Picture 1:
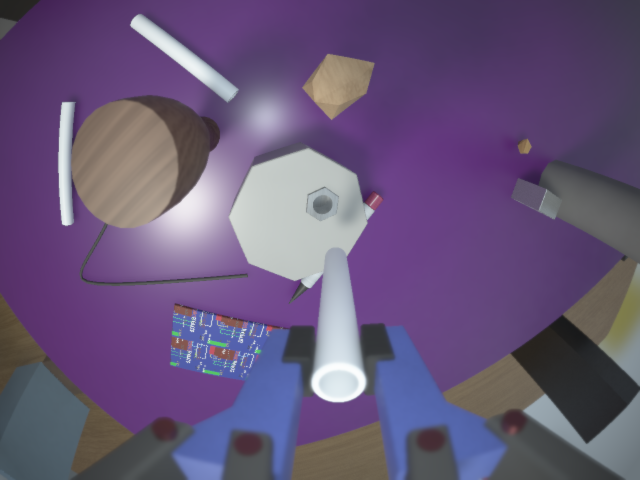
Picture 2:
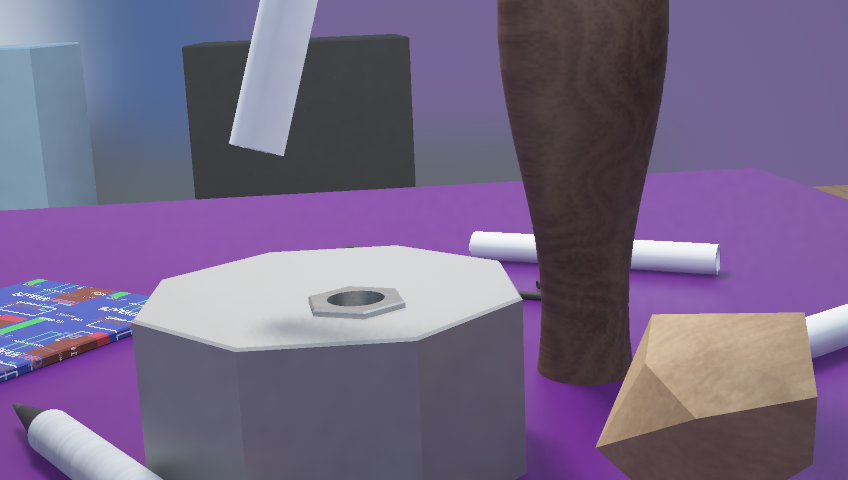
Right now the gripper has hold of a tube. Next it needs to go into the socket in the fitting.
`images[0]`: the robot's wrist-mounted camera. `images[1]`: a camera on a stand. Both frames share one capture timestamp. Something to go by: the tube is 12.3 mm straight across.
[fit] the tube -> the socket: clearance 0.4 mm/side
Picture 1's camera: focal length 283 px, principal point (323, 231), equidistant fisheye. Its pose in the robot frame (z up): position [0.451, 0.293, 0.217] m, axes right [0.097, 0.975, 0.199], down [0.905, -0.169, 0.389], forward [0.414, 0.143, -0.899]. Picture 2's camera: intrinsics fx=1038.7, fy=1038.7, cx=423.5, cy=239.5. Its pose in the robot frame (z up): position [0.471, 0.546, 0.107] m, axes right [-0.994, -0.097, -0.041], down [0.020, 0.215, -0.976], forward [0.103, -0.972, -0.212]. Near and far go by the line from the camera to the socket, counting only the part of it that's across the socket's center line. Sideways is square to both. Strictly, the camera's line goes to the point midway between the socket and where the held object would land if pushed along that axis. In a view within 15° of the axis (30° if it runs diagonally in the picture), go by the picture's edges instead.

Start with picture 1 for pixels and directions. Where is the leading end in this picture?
(335, 257)
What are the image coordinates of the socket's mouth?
(322, 204)
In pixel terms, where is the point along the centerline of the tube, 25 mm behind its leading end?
(336, 271)
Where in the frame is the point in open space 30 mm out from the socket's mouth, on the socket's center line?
(333, 221)
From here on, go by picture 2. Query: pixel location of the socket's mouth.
(355, 298)
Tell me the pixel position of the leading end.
(256, 149)
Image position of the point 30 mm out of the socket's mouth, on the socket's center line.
(348, 167)
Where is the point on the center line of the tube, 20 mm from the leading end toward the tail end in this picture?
(275, 62)
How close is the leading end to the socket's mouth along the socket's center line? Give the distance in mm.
34.3 mm
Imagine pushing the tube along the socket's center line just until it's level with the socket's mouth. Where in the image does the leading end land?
(267, 298)
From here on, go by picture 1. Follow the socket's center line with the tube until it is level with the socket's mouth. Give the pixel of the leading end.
(323, 233)
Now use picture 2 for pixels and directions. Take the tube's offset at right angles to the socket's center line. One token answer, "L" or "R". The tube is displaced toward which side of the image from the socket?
L
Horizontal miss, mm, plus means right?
-20.0 mm
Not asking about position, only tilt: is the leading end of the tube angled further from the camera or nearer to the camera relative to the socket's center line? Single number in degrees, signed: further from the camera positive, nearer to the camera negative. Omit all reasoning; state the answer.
-8.8
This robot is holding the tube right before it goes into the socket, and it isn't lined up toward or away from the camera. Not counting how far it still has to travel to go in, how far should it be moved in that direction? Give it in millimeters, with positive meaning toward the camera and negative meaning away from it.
+5.8 mm
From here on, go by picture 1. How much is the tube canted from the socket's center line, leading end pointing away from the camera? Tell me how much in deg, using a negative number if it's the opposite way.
17.4
